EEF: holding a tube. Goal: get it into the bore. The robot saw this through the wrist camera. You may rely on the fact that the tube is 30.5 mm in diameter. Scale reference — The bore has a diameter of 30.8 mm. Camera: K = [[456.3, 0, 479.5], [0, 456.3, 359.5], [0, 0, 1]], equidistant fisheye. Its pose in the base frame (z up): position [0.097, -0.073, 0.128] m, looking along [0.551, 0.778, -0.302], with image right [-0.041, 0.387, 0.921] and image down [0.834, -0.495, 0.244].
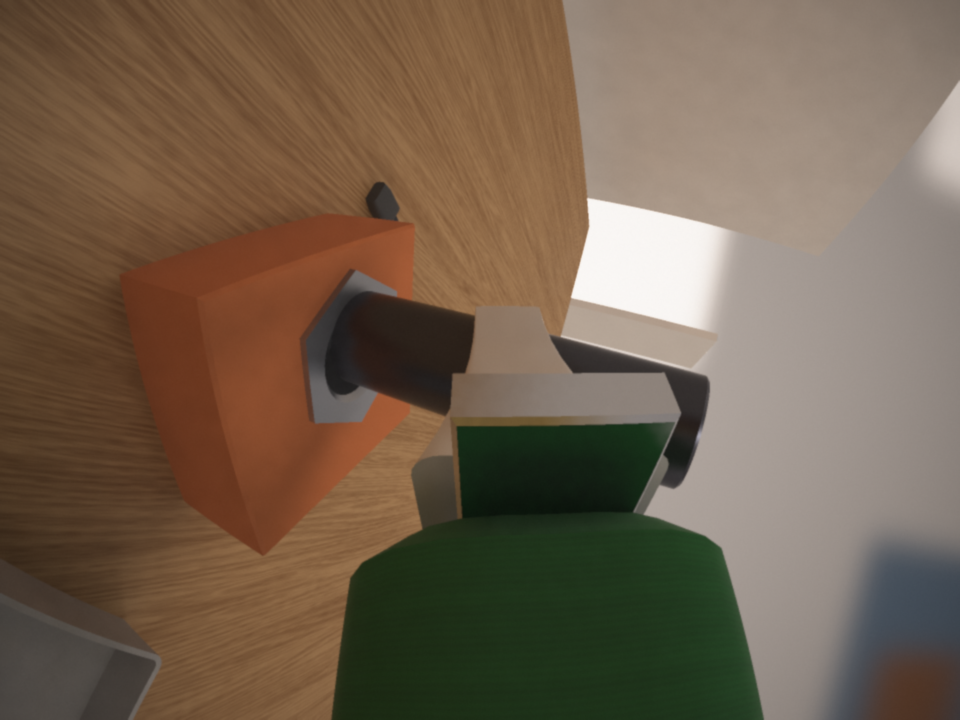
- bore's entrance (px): [358, 352]
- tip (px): [362, 337]
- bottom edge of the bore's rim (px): [346, 396]
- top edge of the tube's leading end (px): [376, 292]
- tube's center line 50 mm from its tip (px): [503, 378]
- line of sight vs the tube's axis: 54.1°
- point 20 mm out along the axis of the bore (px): [410, 367]
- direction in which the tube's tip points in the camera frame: [-0.90, -0.25, 0.36]
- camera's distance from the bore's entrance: 15.2 cm
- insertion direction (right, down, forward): [-0.92, -0.24, 0.30]
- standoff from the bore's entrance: 1 mm
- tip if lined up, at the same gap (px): [360, 352]
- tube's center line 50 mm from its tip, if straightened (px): [507, 376]
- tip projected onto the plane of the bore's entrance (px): [359, 336]
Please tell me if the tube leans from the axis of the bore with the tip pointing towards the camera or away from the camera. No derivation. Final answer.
away
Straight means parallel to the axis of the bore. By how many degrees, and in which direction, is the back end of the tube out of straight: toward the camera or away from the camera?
3.3°, toward the camera
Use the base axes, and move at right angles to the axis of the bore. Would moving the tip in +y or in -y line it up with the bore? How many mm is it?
-y, 2 mm
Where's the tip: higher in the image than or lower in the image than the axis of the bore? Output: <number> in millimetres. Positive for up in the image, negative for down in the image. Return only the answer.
5
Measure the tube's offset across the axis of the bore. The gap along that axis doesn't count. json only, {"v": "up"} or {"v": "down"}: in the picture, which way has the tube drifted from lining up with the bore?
{"v": "up"}
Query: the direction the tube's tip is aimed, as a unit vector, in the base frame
[0.02, 0.06, -1.00]
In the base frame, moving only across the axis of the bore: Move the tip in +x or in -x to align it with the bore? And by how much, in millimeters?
+x, 5 mm
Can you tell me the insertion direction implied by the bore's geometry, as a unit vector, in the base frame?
[0.00, 0.00, -1.00]
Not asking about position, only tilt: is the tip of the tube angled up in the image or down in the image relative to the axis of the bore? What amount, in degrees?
up, 1.0°
